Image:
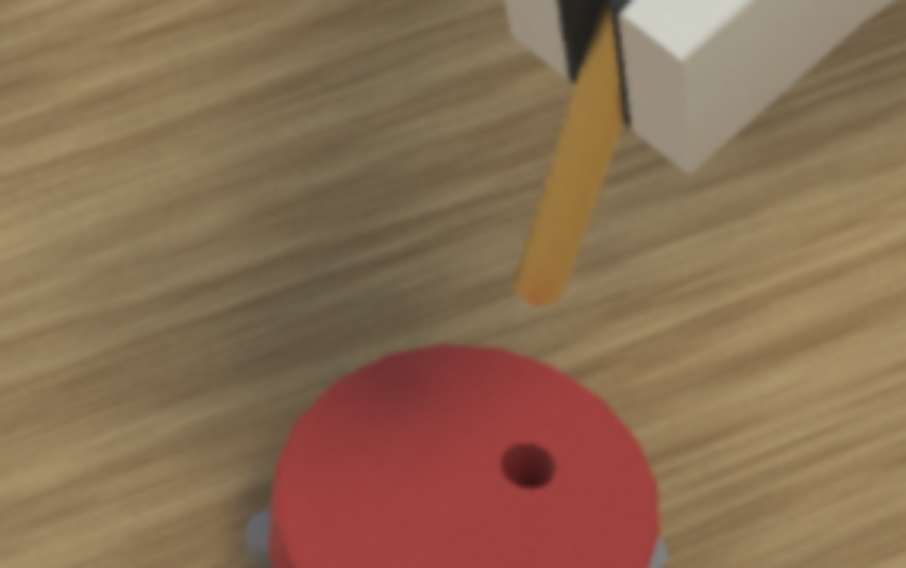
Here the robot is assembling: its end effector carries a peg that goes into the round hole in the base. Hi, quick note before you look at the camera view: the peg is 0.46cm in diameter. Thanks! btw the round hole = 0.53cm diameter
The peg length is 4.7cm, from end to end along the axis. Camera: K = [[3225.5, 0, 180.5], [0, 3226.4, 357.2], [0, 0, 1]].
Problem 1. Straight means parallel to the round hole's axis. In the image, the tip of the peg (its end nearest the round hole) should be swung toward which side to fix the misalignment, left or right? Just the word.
right

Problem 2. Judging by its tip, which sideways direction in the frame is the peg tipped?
Left

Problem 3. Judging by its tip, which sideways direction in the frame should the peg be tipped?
Right

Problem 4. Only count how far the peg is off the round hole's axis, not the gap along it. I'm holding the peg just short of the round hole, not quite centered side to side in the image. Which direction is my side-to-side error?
Leftward.

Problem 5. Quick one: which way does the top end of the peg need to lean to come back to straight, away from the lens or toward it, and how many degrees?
Away from the lens, 2°

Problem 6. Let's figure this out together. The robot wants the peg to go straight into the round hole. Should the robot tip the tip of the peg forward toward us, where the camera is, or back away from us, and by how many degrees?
Forward toward us, 2 degrees.

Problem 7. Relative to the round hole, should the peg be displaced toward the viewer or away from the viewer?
Away from the viewer
